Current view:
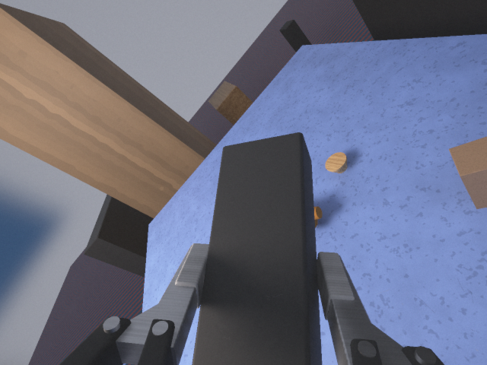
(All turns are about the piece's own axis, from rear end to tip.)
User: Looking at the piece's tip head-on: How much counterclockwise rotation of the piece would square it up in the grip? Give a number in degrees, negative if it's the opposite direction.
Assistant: 19
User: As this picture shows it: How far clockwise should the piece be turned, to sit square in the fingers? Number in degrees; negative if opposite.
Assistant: 19
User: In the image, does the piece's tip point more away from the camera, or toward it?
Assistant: away
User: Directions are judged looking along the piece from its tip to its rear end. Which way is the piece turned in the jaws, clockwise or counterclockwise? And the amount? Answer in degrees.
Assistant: 19° clockwise
